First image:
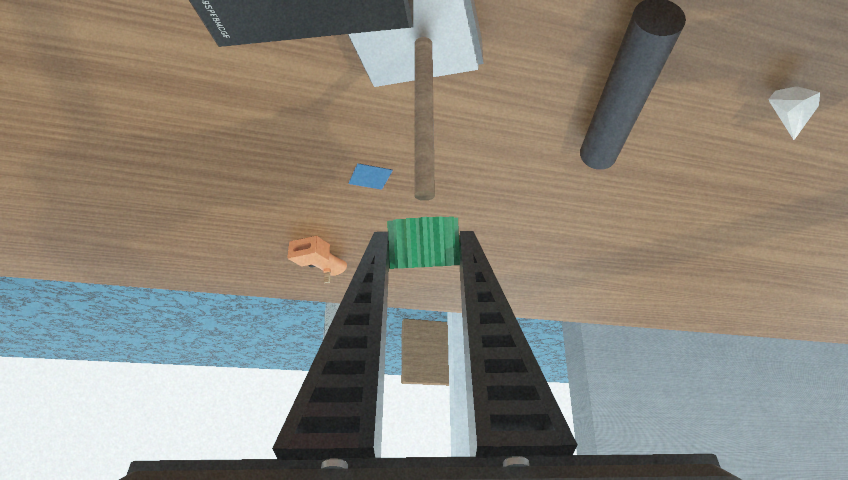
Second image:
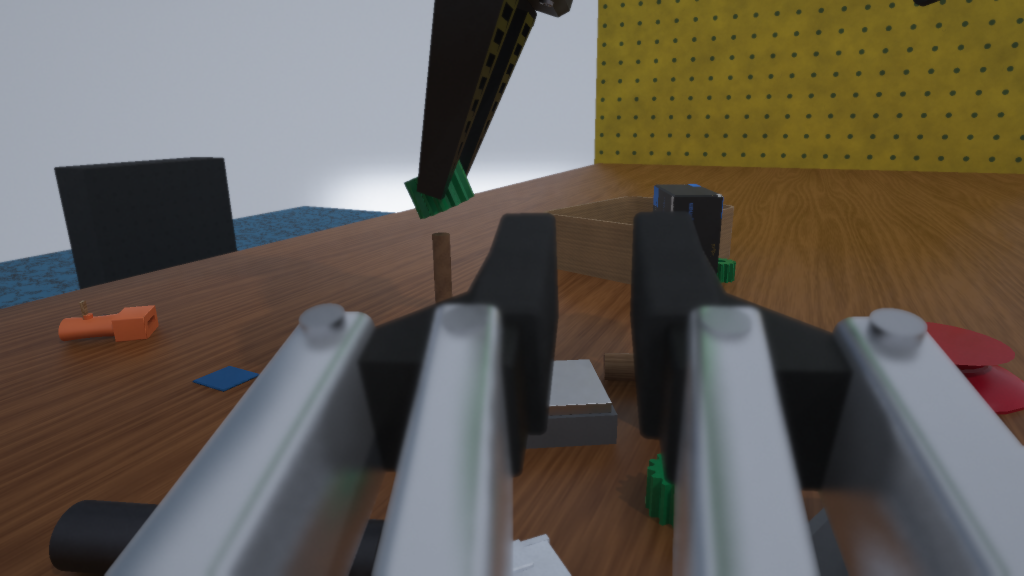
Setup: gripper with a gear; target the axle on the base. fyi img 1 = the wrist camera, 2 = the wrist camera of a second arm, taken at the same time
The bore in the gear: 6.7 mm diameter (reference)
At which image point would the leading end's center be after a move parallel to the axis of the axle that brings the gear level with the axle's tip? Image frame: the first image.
(422, 191)
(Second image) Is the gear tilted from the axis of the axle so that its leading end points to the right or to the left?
right
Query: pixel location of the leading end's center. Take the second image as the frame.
(447, 207)
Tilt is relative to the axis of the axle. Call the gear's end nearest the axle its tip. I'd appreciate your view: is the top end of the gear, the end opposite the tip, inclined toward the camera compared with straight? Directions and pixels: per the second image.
No
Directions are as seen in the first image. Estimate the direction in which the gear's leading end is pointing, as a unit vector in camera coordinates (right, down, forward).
[-0.05, -1.00, 0.05]
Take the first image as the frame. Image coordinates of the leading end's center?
(422, 219)
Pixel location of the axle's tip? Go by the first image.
(424, 195)
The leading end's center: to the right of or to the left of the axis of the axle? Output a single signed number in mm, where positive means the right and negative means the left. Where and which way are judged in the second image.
2.8
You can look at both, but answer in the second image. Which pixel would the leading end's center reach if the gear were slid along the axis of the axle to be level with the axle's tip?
(448, 234)
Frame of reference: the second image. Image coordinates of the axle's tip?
(440, 234)
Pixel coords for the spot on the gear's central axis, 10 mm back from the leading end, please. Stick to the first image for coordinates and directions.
(424, 254)
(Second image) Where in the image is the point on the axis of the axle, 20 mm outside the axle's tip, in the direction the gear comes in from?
(438, 177)
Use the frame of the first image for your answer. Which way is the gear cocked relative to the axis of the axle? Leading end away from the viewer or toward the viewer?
toward
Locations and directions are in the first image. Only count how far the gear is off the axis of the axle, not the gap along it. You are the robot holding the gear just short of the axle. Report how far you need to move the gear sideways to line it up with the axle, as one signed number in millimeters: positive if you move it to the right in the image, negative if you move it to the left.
+0.7 mm
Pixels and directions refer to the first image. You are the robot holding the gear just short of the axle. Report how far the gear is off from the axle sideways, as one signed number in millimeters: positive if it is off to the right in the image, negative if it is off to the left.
-0.7 mm
